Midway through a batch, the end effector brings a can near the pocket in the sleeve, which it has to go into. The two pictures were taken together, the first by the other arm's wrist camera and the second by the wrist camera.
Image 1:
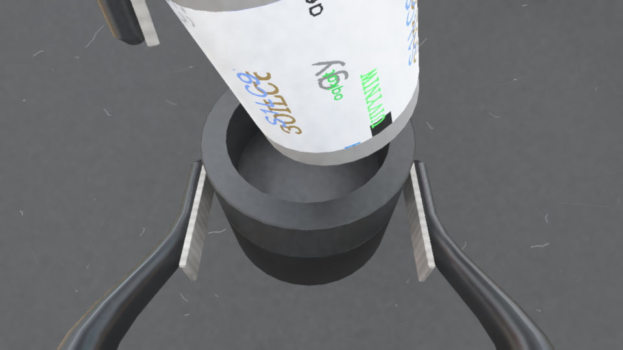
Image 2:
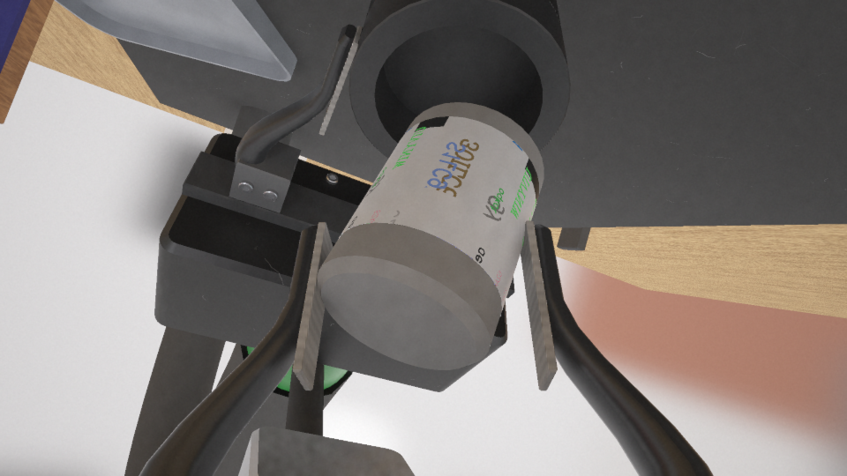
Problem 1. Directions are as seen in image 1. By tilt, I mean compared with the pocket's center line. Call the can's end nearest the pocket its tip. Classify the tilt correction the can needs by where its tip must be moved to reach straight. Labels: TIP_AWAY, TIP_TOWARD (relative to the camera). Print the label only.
TIP_TOWARD
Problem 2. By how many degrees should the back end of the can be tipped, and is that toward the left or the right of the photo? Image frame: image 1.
15°, toward the right.
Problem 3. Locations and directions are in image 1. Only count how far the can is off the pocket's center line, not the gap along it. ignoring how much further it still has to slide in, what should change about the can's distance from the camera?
make it farther
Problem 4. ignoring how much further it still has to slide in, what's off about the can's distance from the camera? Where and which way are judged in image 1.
it's too close
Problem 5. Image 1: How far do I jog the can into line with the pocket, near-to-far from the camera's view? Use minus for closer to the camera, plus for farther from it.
+3 mm
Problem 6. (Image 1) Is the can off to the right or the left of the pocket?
It's off to the right.
